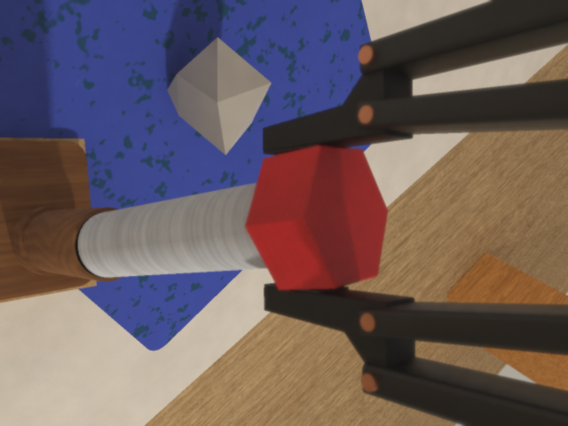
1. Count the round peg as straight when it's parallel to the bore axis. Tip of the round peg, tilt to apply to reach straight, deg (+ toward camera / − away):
-6°
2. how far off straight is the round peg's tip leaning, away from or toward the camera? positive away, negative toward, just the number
-6°
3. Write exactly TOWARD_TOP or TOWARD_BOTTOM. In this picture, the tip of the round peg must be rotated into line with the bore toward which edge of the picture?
TOWARD_TOP
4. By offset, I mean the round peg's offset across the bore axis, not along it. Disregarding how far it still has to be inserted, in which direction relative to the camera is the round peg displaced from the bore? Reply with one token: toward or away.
toward
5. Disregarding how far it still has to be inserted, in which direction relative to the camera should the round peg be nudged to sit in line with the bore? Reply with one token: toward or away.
away
